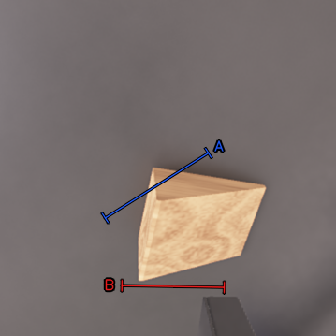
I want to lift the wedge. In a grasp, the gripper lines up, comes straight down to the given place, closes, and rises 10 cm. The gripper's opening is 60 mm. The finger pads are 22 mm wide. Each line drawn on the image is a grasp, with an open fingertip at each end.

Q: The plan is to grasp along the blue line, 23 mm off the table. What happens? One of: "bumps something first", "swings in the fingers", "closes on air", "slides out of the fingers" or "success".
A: slides out of the fingers
